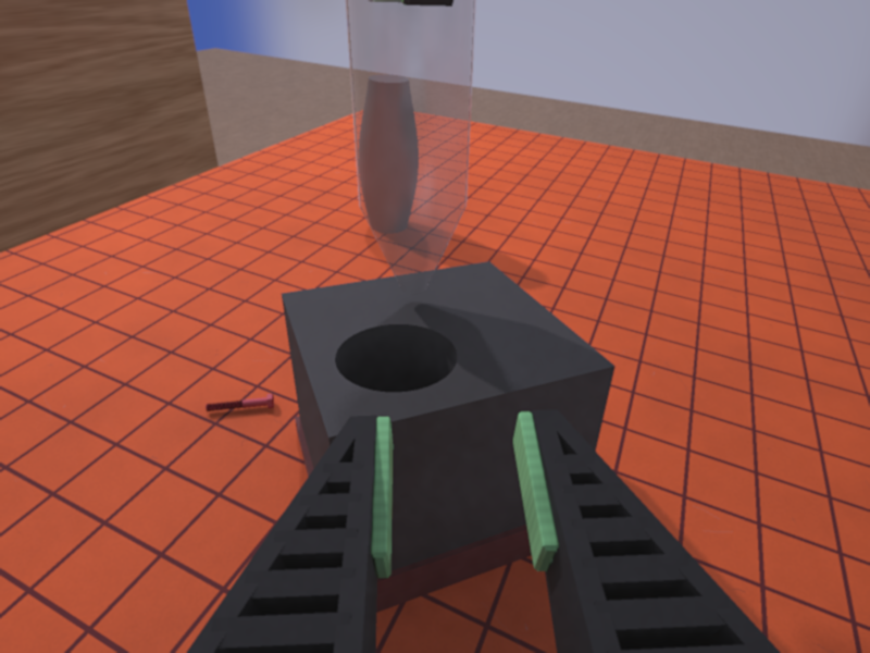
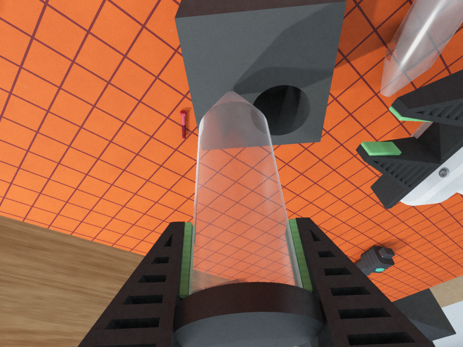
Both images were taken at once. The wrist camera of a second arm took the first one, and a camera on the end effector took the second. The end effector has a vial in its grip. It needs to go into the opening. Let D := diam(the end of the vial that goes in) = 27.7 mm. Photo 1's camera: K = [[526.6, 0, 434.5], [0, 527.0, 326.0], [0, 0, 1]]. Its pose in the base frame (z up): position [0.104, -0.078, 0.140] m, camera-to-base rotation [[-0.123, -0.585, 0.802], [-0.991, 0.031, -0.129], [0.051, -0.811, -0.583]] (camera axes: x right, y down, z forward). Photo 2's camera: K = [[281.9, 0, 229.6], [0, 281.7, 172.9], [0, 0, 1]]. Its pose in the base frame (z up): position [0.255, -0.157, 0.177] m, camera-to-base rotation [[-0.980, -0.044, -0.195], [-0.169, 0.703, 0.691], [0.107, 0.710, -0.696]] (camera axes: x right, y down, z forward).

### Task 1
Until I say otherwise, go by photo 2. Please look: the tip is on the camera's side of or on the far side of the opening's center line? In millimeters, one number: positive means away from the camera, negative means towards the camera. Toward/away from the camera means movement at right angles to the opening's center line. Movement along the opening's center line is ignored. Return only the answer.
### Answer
-15.4

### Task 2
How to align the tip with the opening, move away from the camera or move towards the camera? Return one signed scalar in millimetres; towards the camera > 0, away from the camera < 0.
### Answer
-15.4

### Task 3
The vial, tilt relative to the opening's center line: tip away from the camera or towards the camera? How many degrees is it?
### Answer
1° towards

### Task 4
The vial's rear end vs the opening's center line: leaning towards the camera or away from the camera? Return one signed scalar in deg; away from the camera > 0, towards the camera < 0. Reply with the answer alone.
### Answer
1
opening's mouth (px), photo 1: (396, 354)
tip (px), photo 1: (413, 288)
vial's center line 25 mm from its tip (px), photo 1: (413, 202)
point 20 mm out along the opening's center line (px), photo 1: (394, 280)
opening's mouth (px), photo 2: (280, 112)
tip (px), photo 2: (231, 97)
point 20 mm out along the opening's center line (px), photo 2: (286, 137)
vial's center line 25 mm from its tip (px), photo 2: (233, 131)
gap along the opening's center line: 4.7 mm
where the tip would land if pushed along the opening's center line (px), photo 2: (231, 92)
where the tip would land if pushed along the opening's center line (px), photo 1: (413, 303)
